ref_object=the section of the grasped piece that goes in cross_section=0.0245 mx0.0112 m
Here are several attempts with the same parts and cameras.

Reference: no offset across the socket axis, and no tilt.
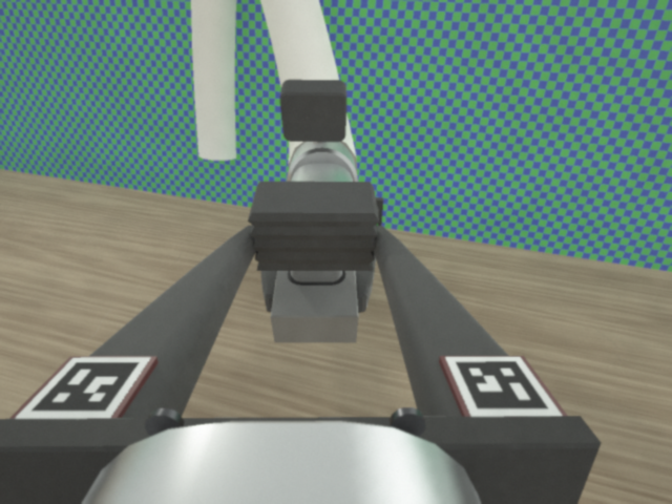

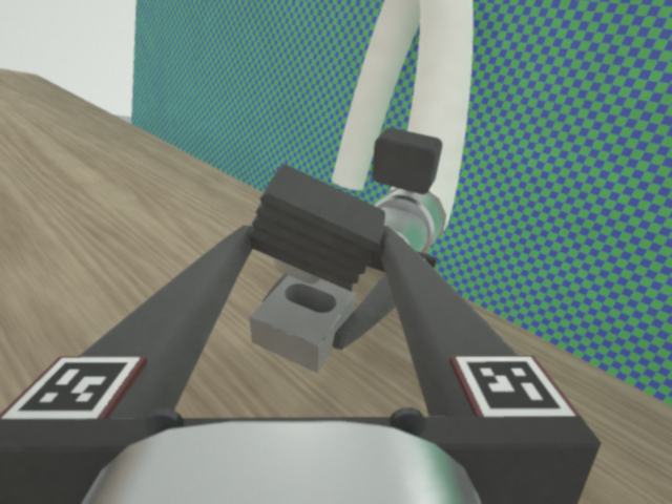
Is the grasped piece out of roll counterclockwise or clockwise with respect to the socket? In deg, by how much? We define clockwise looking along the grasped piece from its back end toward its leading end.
counterclockwise, 16°

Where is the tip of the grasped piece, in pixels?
(296, 269)

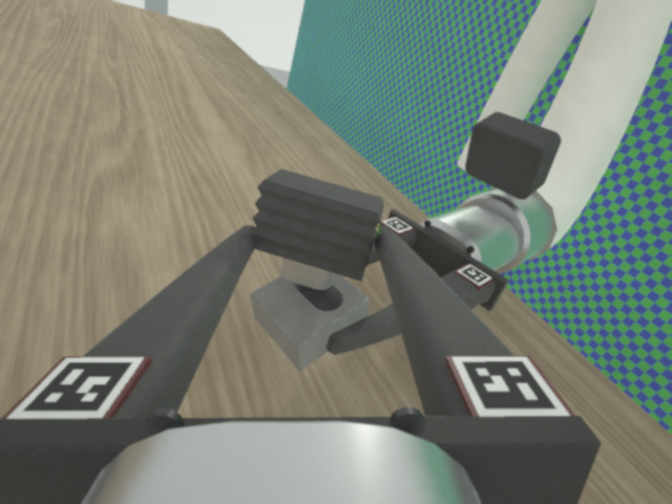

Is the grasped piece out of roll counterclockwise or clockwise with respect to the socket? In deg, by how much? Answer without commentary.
counterclockwise, 37°

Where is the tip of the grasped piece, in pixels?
(304, 279)

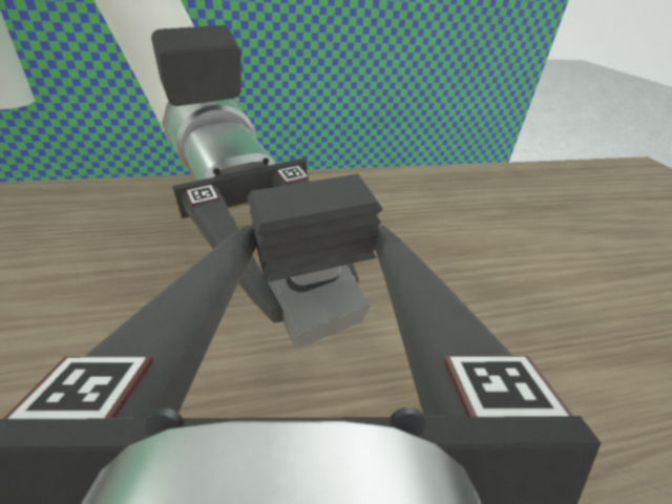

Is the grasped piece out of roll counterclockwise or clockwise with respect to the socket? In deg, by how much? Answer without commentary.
clockwise, 9°

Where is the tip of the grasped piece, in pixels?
(316, 273)

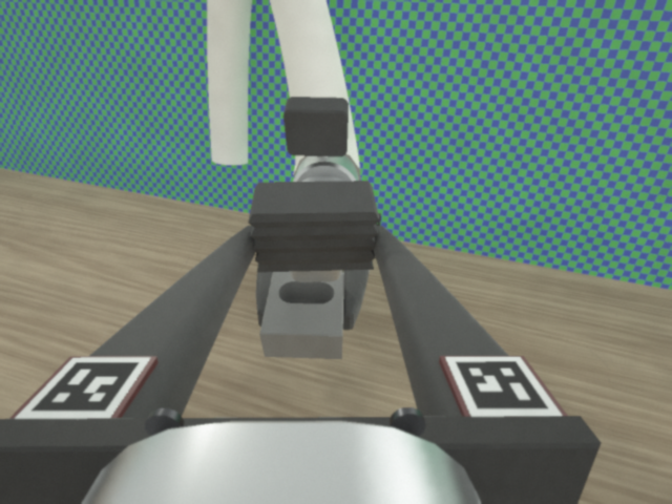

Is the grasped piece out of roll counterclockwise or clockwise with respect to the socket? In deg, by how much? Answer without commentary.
counterclockwise, 5°

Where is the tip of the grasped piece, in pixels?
(316, 273)

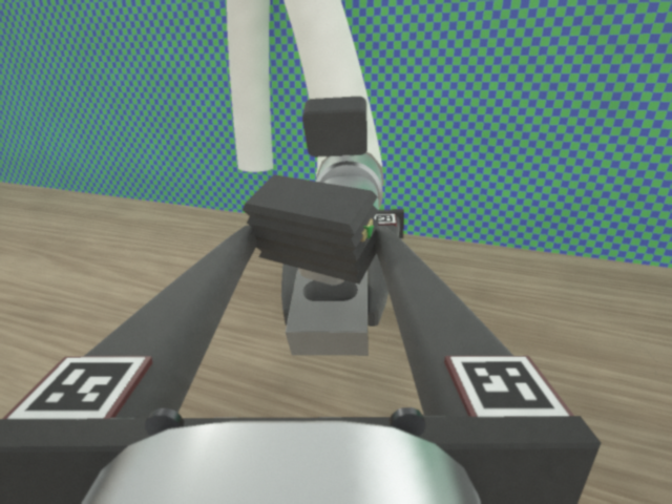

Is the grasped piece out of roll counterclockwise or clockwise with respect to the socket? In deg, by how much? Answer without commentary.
clockwise, 22°

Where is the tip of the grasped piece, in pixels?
(322, 273)

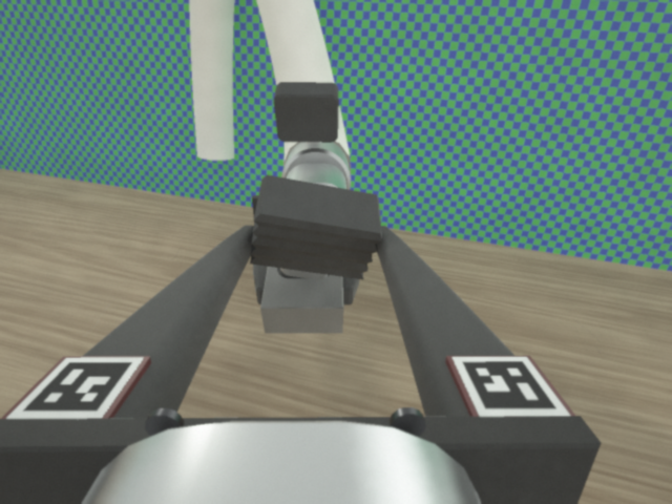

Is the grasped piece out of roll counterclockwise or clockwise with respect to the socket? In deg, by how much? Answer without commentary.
0°

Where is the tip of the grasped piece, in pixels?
(304, 268)

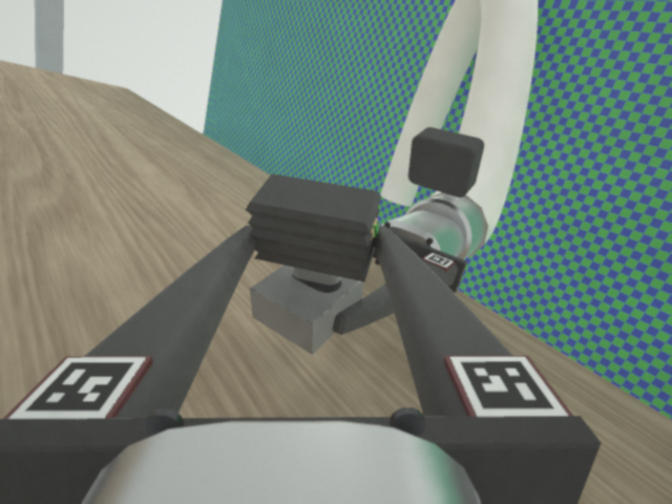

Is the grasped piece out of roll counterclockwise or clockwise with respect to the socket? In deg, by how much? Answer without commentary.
counterclockwise, 21°

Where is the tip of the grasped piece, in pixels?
(316, 273)
